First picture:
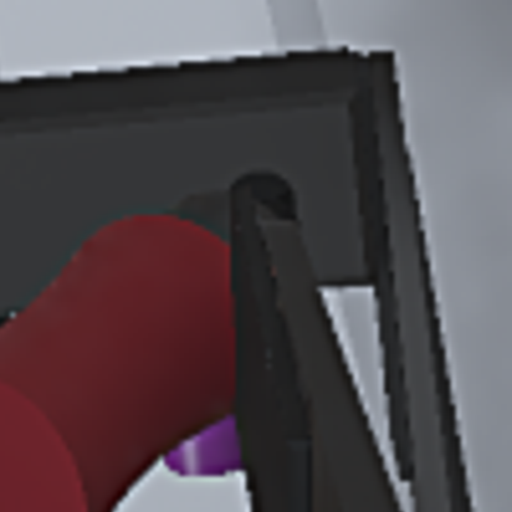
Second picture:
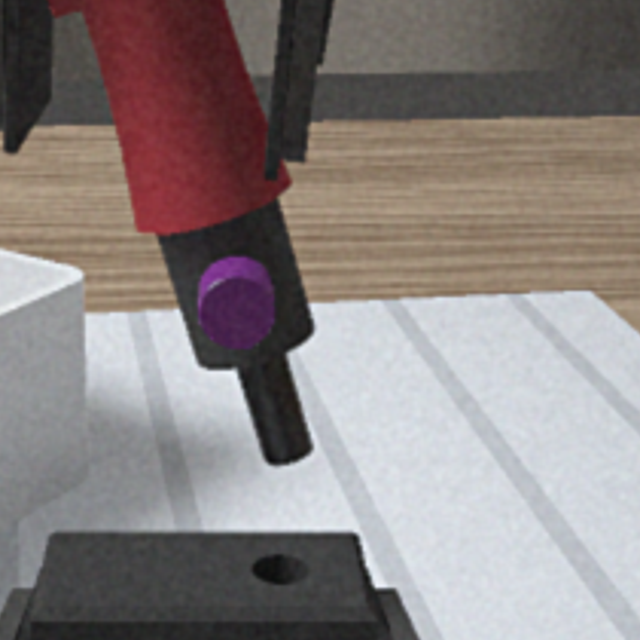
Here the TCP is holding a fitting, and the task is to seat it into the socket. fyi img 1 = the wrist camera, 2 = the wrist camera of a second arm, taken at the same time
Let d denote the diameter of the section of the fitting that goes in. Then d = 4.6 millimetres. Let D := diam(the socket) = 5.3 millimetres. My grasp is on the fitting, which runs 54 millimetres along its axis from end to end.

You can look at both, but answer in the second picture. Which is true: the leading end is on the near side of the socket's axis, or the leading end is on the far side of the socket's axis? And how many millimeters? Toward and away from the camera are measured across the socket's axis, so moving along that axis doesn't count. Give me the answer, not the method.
Far side, 1 mm

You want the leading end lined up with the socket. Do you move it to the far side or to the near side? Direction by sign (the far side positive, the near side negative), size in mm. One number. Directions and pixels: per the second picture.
-1

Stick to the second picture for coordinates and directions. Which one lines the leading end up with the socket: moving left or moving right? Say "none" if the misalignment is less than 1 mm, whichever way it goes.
none

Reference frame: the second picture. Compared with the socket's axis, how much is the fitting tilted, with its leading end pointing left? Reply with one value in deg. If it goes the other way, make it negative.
-17

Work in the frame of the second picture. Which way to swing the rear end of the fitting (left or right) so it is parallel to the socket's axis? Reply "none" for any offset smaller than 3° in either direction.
Right

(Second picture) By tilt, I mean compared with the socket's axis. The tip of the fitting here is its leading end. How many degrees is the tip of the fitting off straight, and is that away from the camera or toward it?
2°, toward the camera

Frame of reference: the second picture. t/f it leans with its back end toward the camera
false
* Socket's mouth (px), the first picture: (261, 204)
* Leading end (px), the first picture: (269, 230)
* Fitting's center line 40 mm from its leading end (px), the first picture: (61, 410)
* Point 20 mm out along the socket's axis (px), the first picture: (263, 284)
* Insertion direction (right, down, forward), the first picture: [0.10, -0.11, 0.99]
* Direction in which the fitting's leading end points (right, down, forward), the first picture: [0.39, -0.09, 0.92]
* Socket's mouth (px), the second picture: (280, 569)
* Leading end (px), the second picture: (289, 454)
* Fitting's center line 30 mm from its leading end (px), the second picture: (189, 126)
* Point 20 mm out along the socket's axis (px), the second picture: (285, 362)
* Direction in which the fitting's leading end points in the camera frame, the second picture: [0.29, 0.90, 0.32]
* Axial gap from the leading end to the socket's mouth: 11 mm
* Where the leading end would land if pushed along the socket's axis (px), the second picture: (286, 563)
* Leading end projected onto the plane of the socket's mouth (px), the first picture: (267, 190)

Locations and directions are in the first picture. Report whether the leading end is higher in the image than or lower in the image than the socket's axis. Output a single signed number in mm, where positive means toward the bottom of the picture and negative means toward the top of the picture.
-1

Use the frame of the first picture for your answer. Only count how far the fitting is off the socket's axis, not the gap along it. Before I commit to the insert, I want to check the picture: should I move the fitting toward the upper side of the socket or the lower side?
Move it toward the lower side in the picture.

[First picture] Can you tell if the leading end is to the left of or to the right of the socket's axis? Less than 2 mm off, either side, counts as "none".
none

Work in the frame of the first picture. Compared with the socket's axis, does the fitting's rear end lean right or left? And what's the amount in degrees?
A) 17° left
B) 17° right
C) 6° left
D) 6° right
A

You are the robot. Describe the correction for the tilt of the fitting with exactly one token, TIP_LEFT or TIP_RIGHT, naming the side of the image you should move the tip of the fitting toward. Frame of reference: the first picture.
TIP_LEFT
